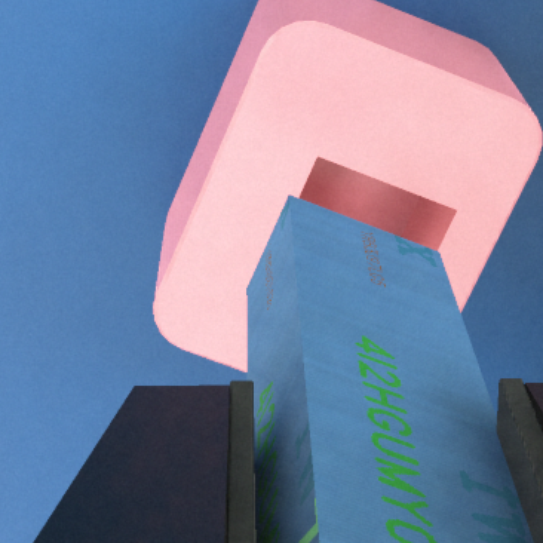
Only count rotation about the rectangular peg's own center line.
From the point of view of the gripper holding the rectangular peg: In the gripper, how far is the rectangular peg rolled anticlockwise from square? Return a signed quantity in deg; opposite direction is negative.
-23
